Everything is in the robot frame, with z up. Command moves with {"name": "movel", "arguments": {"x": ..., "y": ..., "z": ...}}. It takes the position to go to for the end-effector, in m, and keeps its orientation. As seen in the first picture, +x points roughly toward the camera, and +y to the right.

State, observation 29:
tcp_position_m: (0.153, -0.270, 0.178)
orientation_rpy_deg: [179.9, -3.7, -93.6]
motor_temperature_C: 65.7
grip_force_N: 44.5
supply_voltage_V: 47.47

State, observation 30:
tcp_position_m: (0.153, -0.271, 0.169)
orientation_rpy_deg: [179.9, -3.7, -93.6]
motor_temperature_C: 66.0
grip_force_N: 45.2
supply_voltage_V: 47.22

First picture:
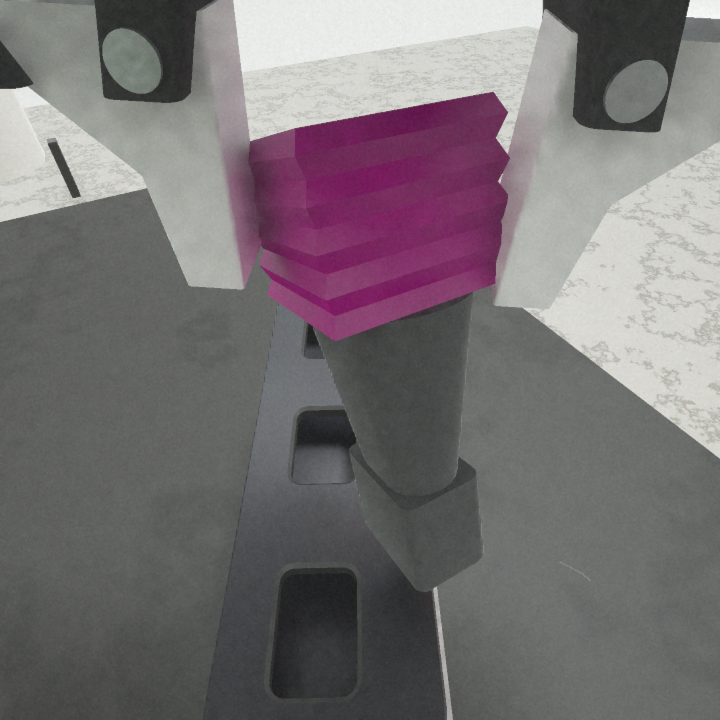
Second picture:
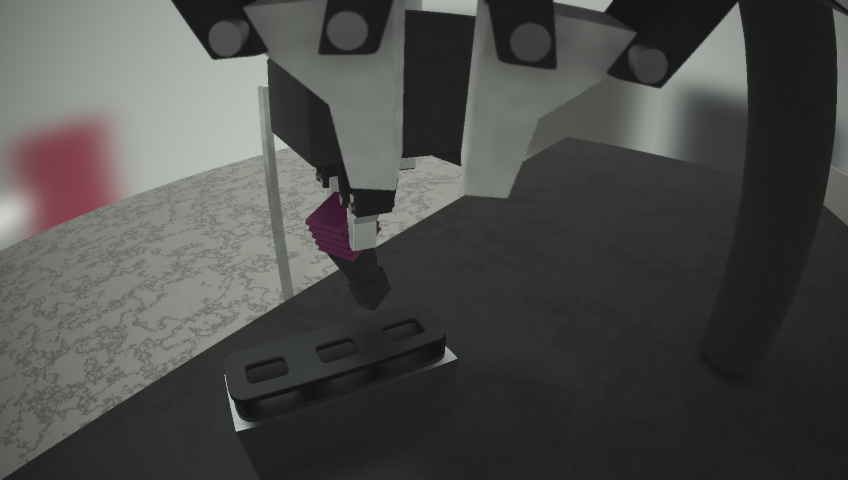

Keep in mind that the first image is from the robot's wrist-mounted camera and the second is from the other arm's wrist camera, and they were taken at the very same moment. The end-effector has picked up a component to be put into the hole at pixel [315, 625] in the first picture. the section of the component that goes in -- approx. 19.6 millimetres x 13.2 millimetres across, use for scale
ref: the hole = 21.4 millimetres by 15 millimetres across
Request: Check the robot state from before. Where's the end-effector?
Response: (0.153, -0.271, 0.169)
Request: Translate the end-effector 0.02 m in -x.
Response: {"name": "movel", "arguments": {"x": 0.133, "y": -0.271, "z": 0.169}}
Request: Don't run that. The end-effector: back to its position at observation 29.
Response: {"name": "movel", "arguments": {"x": 0.153, "y": -0.270, "z": 0.178}}
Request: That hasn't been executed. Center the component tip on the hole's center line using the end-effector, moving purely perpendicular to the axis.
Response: {"name": "movel", "arguments": {"x": 0.162, "y": -0.290, "z": 0.169}}
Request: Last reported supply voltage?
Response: 47.22 V
